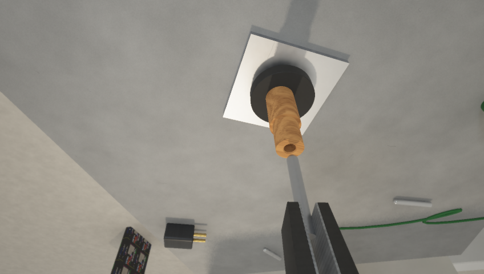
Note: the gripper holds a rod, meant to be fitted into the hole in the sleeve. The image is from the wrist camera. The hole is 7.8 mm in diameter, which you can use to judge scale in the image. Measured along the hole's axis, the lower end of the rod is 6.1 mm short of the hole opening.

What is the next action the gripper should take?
It's lined up and straight, so push it straight in.
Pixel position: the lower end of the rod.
(291, 156)
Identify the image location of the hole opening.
(290, 148)
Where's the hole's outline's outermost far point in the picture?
(290, 152)
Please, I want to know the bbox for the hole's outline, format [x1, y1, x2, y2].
[283, 144, 296, 152]
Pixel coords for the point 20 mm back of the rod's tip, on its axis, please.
(296, 182)
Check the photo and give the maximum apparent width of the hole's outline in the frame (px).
12
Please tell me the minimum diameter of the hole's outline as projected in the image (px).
8
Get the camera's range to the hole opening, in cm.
16.8 cm
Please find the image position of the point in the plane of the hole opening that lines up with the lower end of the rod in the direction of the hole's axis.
(290, 148)
